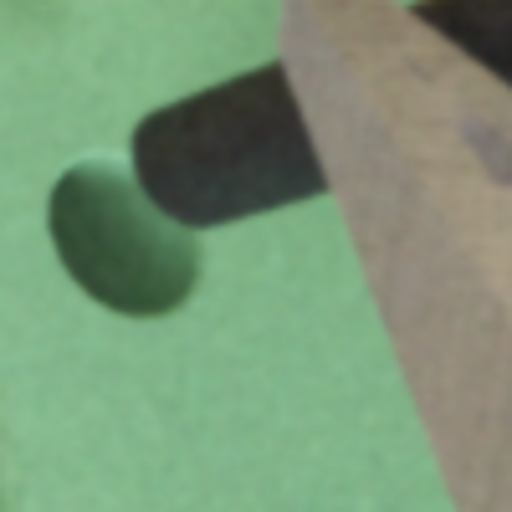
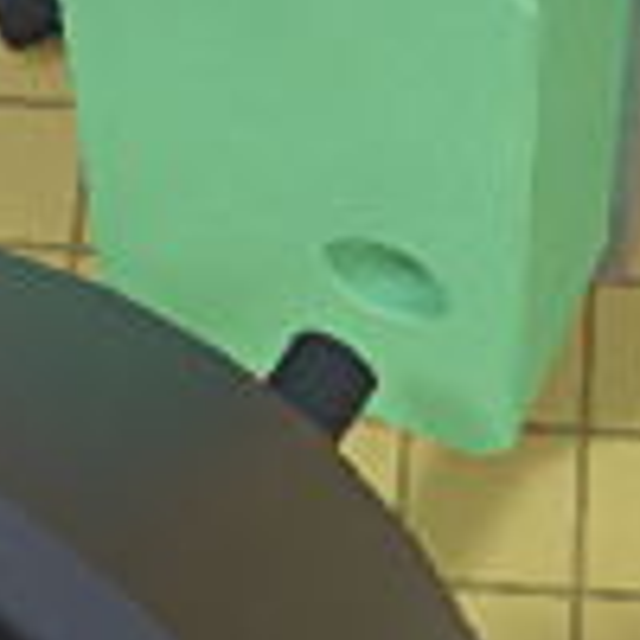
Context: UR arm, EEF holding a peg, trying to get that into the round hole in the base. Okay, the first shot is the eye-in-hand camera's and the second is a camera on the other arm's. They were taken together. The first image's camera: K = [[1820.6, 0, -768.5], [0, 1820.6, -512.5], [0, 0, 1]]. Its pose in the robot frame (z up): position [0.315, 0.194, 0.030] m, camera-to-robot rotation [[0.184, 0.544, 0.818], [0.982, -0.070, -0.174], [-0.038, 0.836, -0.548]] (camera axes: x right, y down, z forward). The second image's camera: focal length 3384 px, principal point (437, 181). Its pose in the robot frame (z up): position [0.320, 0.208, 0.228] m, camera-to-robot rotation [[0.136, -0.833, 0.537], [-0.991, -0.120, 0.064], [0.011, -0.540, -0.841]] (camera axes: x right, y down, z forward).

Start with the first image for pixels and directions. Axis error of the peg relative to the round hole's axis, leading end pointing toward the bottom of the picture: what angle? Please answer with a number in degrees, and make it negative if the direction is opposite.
-2.6
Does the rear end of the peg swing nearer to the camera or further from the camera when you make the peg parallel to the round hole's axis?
nearer
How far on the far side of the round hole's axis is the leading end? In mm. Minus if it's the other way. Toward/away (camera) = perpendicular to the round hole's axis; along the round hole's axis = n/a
2.3
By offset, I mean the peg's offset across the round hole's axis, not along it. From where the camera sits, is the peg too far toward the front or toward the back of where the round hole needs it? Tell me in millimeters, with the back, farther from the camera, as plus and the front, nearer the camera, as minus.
+2.3 mm
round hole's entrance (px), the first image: (125, 233)
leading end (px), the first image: (185, 167)
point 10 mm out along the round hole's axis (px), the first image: (203, 200)
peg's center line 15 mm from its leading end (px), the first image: (346, 109)
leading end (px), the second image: (335, 362)
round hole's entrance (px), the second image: (385, 281)
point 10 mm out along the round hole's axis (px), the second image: (333, 385)
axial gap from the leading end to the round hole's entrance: 6.6 mm
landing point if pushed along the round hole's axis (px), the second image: (370, 294)
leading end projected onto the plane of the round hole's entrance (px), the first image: (134, 190)
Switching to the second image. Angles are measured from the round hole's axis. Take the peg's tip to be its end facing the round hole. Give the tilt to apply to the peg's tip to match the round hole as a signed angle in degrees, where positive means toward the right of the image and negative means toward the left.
-6.5°
